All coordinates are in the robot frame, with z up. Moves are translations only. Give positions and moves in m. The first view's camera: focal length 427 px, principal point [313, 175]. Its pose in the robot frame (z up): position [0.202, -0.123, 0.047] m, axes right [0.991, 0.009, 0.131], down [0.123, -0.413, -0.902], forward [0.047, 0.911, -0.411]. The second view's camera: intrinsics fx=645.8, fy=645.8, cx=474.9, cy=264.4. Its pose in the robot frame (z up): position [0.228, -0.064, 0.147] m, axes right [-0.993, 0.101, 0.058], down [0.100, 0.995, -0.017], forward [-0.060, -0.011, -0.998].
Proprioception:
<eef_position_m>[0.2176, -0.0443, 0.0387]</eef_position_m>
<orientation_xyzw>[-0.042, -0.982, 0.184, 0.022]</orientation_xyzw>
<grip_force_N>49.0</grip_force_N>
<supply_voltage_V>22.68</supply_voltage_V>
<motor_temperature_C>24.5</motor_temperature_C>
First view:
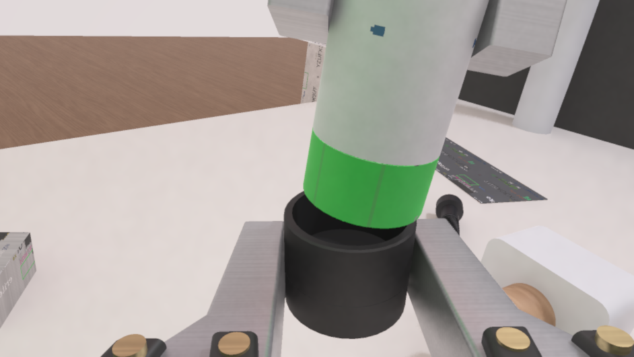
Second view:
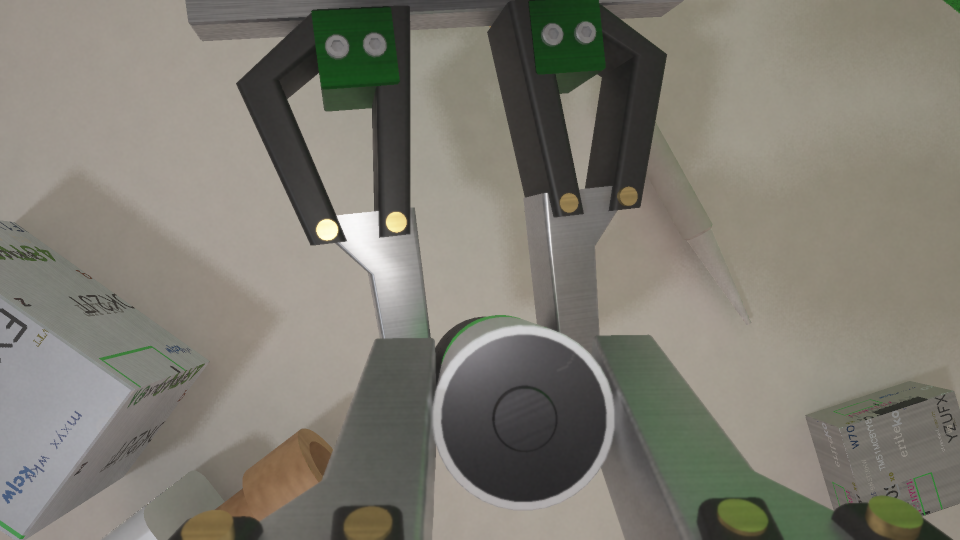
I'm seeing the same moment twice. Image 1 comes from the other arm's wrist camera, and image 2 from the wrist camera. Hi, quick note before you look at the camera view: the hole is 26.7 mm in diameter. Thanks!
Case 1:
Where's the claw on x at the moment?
0.2176 m
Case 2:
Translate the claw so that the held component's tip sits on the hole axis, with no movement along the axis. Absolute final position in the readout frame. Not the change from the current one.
[0.2155, -0.0407, 0.0386]
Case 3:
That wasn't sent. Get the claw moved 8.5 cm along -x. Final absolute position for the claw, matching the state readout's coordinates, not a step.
[0.1326, -0.0443, 0.0387]
